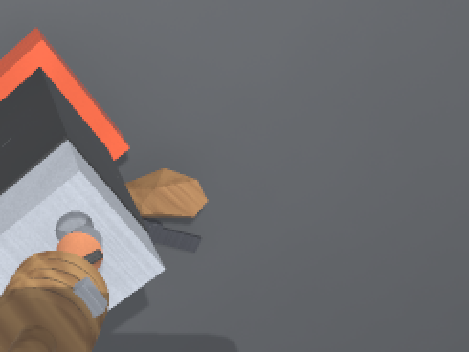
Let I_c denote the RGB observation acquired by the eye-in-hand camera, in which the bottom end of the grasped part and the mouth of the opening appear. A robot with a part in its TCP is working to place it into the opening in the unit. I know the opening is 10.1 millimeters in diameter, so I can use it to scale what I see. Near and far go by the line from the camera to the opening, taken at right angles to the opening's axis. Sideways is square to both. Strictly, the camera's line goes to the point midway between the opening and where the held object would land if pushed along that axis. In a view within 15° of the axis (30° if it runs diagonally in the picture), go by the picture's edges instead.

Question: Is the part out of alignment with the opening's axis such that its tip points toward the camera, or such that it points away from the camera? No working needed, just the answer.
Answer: away

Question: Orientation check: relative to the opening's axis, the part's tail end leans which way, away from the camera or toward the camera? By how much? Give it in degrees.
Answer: toward, 8 deg

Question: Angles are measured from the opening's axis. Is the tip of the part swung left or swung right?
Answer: It's swung right.

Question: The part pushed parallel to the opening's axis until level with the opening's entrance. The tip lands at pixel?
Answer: (84, 234)

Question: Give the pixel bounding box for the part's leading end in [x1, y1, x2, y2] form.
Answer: [71, 225, 101, 253]

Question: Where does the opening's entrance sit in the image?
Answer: (74, 229)

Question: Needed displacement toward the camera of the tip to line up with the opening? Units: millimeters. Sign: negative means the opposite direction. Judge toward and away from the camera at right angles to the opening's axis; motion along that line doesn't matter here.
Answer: 3

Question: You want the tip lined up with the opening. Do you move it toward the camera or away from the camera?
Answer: toward

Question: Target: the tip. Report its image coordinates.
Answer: (86, 240)

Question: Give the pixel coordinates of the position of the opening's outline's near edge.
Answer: (68, 212)

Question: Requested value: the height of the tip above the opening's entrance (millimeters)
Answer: 3 mm

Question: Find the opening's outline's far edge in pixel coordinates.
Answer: (79, 245)

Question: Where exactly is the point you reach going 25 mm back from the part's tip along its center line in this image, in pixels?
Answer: (63, 286)
